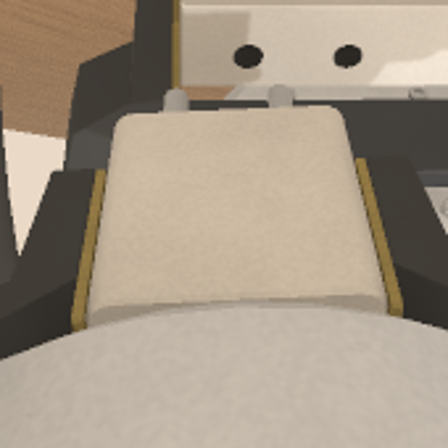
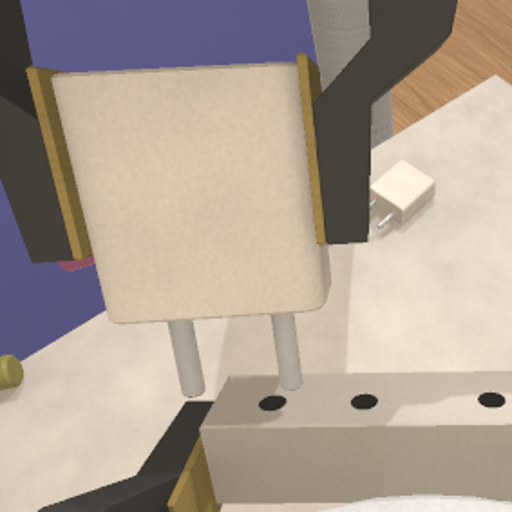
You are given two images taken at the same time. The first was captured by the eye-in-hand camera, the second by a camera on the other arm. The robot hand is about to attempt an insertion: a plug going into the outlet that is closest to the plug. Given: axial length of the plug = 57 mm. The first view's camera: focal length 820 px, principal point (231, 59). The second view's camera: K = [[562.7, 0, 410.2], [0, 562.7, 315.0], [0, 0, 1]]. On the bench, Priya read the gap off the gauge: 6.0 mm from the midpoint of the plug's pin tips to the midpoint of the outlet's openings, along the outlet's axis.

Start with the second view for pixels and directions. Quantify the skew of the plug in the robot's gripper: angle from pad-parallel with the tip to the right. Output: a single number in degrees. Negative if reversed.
0
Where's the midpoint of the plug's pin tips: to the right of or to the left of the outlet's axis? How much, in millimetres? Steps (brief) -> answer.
Tip at (243, 390), outlet at (318, 402)
Gap along the axis ≈ 6.0 mm
Pushed straight in, it lands at (248, 415)
Its miss has a component of 71.6 px to the left
Scale that way ≈ 5.06 px/mm
Offset = 71.6 / 5.06 = 14.2 mm
Final answer: 14.2 mm left
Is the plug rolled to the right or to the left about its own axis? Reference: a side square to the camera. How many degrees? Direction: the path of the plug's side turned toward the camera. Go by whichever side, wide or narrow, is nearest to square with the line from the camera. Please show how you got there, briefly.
Across its tip, its midline runs from (183, 394) to (302, 386)
Square to the camera, that would run from (180, 402) to (302, 379)
So it's rolled about 16° to the left
Final answer: 16° left
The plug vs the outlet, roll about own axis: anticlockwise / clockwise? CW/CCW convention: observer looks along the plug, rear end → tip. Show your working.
Across its tip, its midline runs from (183, 394) to (302, 386)
Matched to the outlet, that would run from (185, 392) to (302, 387)
So it's rolled about 4° anticlockwise
Final answer: anticlockwise
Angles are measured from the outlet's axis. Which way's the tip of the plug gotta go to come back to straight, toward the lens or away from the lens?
Away
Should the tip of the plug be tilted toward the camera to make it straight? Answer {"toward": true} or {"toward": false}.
{"toward": false}
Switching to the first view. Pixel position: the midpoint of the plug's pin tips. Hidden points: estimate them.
(227, 94)
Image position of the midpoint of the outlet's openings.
(298, 56)
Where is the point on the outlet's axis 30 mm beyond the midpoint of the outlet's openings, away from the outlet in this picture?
(319, 173)
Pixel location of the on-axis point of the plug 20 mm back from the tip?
(230, 163)
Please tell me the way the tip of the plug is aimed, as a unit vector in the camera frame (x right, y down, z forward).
[-0.03, -0.53, 0.85]
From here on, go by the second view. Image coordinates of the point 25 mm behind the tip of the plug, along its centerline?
(222, 266)
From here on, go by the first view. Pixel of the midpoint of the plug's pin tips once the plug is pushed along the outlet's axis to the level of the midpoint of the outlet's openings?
(226, 73)
